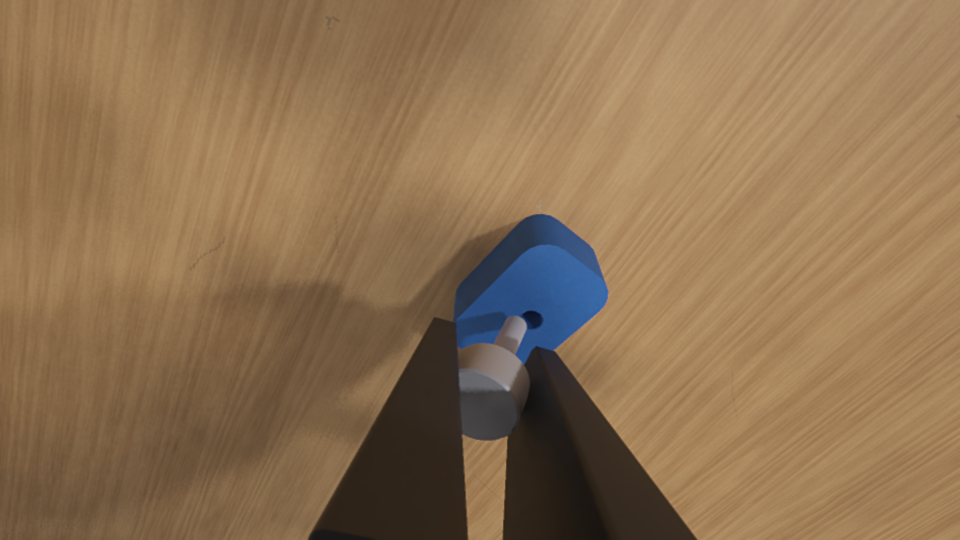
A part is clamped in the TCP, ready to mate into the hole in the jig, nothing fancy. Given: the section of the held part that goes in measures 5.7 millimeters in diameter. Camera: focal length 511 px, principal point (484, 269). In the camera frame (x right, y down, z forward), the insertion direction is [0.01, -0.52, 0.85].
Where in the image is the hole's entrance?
(530, 320)
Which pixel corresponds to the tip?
(515, 325)
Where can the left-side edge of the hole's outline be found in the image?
(519, 321)
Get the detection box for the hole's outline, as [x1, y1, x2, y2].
[519, 311, 542, 329]
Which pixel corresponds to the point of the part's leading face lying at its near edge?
(515, 315)
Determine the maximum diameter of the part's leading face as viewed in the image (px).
23 px
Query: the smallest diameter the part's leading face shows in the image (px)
19 px
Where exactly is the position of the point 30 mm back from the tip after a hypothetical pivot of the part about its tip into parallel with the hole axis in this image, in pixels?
(521, 417)
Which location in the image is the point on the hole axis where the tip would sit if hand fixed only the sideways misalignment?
(531, 331)
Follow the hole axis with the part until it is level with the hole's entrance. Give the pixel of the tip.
(514, 315)
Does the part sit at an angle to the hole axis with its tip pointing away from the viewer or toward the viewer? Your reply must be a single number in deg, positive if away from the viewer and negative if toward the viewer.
9
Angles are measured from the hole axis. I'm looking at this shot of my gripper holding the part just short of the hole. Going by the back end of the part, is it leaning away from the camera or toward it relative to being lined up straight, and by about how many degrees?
Toward the camera, 9°
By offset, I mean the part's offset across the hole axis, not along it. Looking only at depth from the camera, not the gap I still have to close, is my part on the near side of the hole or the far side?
It's on the near side.
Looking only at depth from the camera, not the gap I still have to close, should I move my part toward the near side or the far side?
Toward the far side.
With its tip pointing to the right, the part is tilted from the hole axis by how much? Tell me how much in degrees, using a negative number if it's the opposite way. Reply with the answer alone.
16
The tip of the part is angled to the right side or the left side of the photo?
It is angled to the right side.
